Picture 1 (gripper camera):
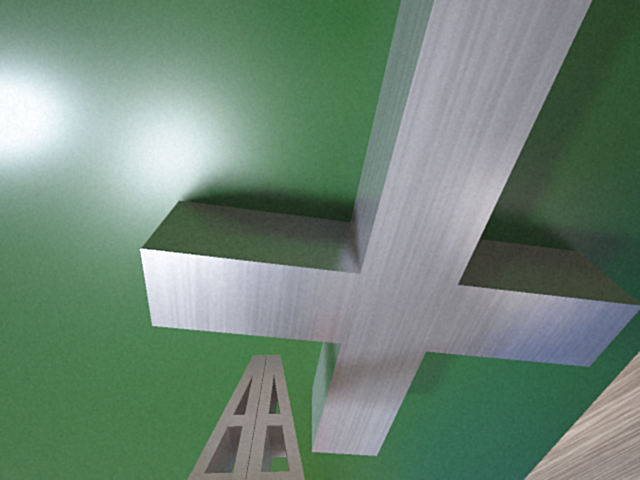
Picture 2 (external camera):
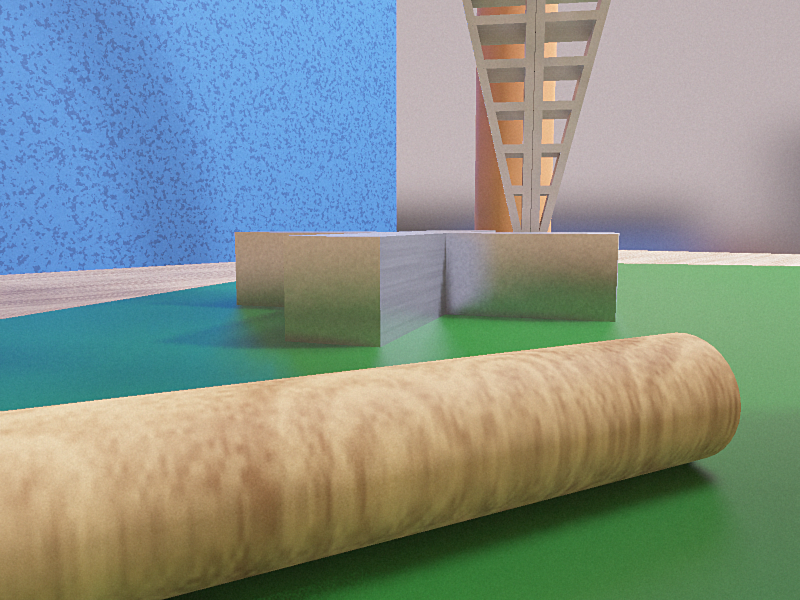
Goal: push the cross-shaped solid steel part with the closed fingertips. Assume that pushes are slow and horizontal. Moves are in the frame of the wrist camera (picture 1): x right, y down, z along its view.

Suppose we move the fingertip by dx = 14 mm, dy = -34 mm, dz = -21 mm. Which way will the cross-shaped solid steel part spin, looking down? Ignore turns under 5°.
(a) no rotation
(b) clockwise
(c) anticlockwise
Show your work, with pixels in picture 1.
The push goes from (268, 367) to (304, 281).
In picture 1, it goes mostly up.
The center of mass is at (387, 284). Projected to the push's height, it's at (390, 297).
The push's line passes left of the center of mass.
Pushing up, left of the center of mass, turns it clockwise.
Answer: b

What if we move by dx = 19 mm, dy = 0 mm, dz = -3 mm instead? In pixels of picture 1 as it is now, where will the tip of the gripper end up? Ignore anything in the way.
(319, 370)

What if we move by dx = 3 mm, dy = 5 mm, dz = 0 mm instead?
(277, 379)
